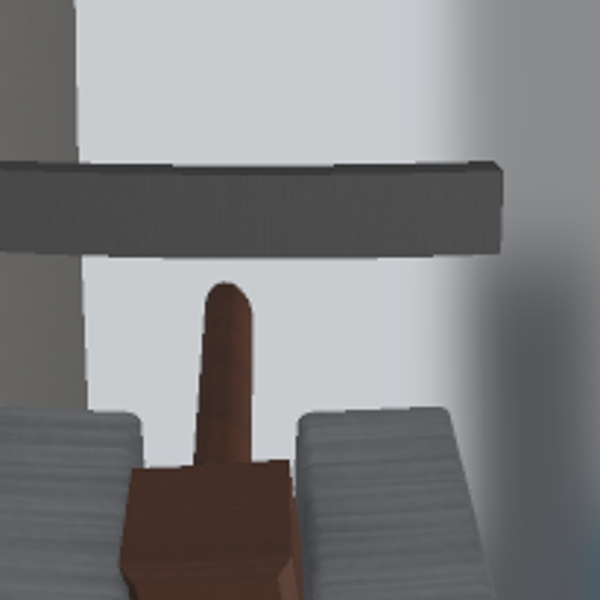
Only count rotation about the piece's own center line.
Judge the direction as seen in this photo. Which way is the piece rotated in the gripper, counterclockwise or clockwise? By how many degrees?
7.7° counterclockwise
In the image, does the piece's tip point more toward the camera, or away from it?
away
